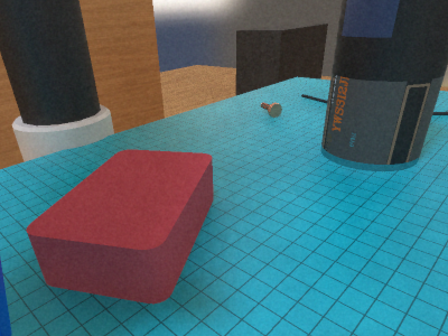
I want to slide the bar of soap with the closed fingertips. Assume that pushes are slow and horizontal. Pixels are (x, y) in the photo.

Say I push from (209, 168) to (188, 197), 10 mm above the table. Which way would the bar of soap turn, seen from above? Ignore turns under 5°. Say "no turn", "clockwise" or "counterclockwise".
clockwise
